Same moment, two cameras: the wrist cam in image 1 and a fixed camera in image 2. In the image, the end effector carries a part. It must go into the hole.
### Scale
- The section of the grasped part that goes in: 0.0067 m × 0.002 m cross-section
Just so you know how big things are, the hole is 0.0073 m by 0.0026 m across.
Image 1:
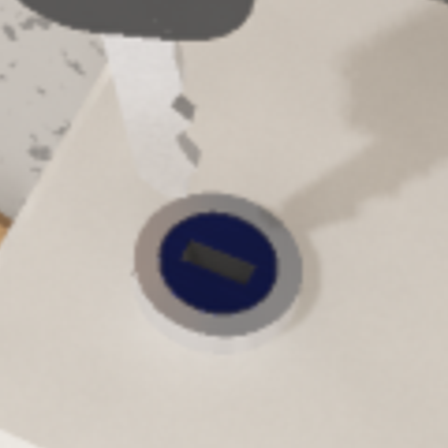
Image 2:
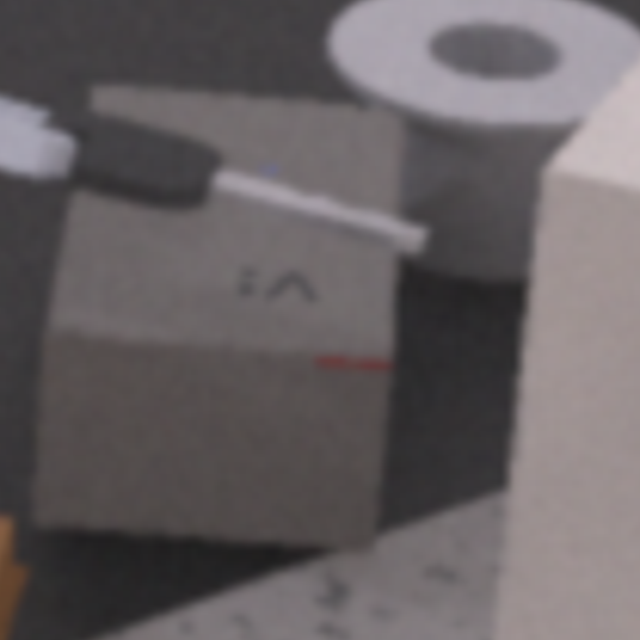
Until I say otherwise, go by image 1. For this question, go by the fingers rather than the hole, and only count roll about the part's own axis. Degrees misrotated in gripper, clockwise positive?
+15°

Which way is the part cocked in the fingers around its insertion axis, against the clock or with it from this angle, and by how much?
With the clock, 15°

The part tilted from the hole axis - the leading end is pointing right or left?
Right

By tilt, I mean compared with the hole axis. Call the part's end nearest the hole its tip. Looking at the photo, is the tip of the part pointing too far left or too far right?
It's pointing too far right.

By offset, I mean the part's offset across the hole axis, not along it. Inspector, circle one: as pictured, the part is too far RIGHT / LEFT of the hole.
Left

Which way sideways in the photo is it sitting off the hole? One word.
left

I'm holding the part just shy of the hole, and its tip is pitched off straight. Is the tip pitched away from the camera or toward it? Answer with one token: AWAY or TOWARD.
AWAY

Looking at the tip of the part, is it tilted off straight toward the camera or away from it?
Away

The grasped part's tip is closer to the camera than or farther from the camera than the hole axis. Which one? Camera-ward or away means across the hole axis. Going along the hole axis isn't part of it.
Closer

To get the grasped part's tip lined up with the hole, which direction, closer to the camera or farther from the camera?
Farther

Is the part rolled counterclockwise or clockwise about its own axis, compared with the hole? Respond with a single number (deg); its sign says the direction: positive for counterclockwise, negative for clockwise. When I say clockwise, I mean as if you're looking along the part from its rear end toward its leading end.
10

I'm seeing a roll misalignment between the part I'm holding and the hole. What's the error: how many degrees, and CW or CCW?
10° CCW

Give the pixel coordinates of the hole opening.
(218, 262)

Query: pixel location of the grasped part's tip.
(177, 188)

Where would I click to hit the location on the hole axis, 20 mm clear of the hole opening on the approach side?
(235, 146)

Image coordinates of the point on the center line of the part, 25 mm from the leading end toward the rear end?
(141, 31)

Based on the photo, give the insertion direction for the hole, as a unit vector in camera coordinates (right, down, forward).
[-0.02, 0.72, 0.69]

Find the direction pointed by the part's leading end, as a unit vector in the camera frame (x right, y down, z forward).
[0.18, 0.69, 0.70]

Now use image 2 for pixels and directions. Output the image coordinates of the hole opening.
(555, 289)

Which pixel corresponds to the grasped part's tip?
(423, 241)

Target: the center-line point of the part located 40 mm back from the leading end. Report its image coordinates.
(103, 154)

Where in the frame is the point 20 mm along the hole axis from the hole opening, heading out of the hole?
(399, 250)

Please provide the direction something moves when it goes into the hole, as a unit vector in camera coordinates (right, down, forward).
[0.94, 0.20, -0.27]

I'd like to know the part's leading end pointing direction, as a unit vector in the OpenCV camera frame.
[0.96, 0.25, -0.08]

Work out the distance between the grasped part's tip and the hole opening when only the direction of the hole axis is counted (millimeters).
15.8 mm

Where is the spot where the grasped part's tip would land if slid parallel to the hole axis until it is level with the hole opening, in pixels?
(547, 271)

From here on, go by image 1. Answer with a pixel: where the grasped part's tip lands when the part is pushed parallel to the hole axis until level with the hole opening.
(167, 278)
